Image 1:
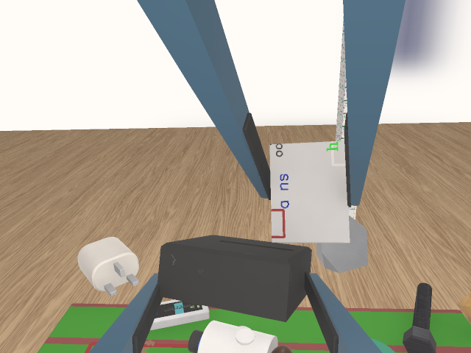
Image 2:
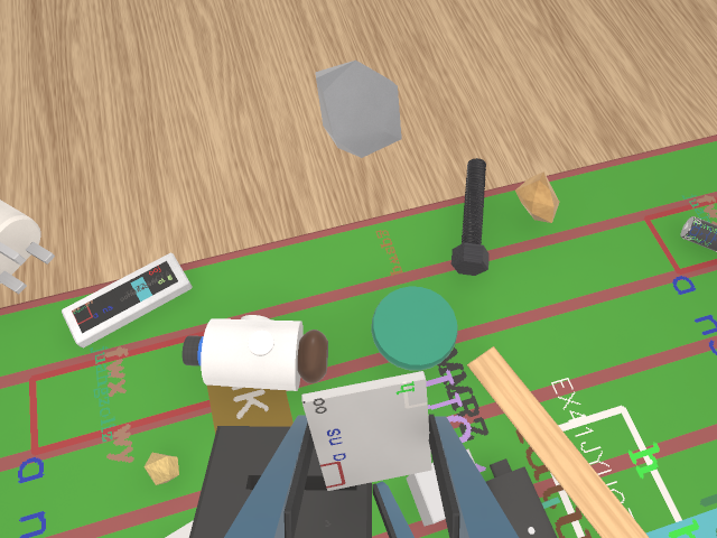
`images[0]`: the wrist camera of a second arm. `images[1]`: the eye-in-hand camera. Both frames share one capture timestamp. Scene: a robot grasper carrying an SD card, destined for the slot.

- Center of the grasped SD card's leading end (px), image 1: (310, 242)
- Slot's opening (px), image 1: (255, 245)
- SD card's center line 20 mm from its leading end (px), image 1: (308, 179)
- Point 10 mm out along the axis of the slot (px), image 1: (257, 215)
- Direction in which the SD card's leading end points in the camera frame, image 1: [0.01, 1.00, -0.09]
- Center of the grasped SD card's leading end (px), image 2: (379, 476)
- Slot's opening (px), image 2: (301, 482)
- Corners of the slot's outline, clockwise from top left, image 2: (248, 475), (356, 476), (356, 490), (245, 489)
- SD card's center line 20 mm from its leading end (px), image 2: (370, 423)
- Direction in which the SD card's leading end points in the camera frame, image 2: [0.12, 0.78, 0.62]
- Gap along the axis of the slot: 3.1 mm
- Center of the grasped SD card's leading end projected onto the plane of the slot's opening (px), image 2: (379, 484)
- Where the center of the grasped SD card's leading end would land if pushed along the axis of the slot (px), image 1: (309, 252)
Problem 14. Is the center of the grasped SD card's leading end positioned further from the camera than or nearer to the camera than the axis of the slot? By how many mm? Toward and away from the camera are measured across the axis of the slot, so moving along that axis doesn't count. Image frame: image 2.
2.1 mm nearer
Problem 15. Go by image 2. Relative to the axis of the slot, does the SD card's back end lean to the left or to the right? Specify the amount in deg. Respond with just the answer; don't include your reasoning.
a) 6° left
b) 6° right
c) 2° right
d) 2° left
a
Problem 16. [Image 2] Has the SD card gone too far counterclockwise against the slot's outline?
Yes
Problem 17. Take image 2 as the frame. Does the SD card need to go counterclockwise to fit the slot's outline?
No
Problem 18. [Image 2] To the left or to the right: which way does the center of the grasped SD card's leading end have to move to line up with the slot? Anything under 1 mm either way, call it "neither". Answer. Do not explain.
Left
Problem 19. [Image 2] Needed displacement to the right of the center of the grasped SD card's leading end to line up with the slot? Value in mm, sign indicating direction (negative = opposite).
-17.8
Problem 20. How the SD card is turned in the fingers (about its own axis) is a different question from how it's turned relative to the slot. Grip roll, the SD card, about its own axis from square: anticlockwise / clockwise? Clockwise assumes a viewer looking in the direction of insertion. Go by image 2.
Anticlockwise
